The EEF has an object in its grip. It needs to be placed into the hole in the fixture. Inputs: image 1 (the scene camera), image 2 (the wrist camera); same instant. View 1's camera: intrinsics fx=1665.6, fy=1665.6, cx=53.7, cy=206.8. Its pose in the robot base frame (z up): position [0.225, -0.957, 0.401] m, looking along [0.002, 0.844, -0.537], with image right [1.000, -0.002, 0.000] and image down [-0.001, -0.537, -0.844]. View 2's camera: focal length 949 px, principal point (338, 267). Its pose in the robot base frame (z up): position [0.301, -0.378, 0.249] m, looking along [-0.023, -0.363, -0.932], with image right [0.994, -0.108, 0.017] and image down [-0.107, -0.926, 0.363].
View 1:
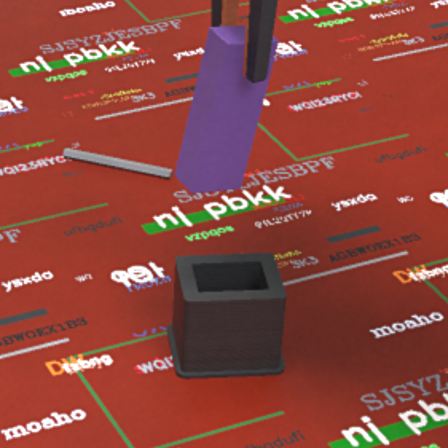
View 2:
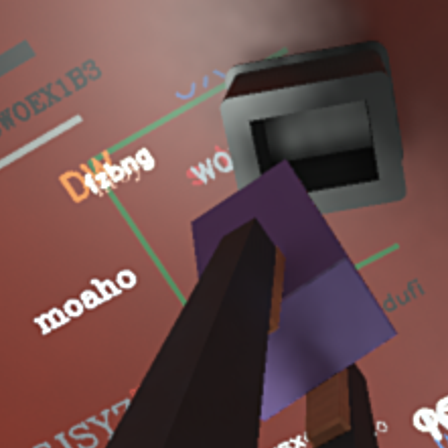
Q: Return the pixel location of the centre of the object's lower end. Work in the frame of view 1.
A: (207, 182)
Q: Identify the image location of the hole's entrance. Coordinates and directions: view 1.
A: (229, 276)
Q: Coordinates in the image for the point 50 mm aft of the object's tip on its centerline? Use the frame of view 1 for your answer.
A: (237, 61)
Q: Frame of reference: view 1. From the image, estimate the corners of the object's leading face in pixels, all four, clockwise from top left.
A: (174, 175), (222, 171), (240, 189), (191, 194)
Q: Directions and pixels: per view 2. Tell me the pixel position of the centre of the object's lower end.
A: (257, 218)
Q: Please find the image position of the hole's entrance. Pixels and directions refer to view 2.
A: (315, 151)
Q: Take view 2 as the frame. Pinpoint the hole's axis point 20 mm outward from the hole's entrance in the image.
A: (314, 174)
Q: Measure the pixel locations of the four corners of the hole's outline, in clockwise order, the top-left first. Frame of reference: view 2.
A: (248, 121), (366, 100), (379, 180), (265, 200)
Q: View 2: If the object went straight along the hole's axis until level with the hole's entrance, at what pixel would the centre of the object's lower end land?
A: (268, 159)
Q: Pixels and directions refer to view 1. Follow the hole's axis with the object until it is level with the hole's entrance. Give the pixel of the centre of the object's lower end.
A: (201, 277)
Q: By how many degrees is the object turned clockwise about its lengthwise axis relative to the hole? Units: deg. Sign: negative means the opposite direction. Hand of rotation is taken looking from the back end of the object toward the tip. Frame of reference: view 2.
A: -22
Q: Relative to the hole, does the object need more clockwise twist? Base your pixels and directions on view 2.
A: Yes.
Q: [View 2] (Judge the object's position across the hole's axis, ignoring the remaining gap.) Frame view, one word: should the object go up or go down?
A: up
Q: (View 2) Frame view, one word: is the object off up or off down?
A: down
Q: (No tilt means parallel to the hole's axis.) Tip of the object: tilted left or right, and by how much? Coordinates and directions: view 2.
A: Left by 9°
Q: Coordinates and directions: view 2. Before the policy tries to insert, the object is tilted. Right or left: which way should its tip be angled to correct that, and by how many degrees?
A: Right, 9 degrees
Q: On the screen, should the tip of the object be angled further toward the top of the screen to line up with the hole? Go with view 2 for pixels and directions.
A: Yes
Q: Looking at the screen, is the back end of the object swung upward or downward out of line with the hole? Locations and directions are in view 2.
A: upward
